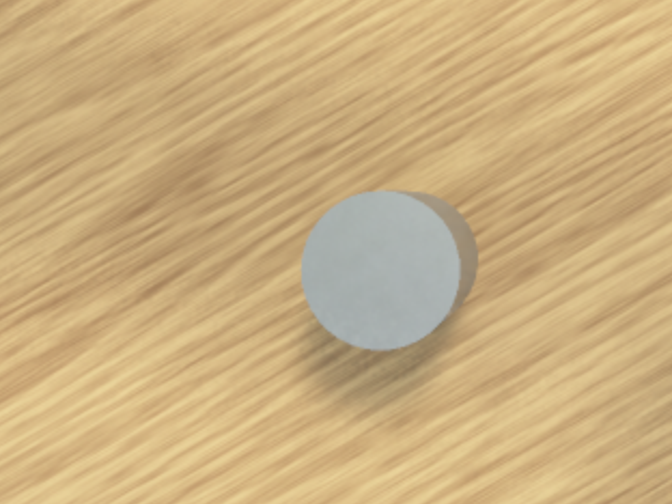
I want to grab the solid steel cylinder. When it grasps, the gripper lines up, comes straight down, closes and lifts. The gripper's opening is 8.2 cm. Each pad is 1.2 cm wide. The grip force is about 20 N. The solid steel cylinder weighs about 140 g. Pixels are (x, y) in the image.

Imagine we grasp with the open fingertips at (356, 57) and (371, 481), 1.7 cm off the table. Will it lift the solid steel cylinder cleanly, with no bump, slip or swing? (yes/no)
yes
